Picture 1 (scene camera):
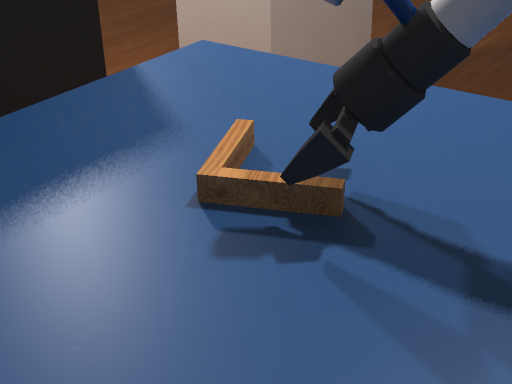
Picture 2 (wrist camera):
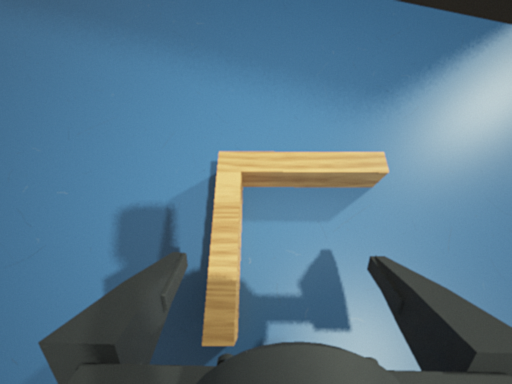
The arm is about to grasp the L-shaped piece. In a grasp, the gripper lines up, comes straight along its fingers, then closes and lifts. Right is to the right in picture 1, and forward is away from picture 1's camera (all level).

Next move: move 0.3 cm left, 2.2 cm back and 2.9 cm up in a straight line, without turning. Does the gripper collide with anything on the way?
No
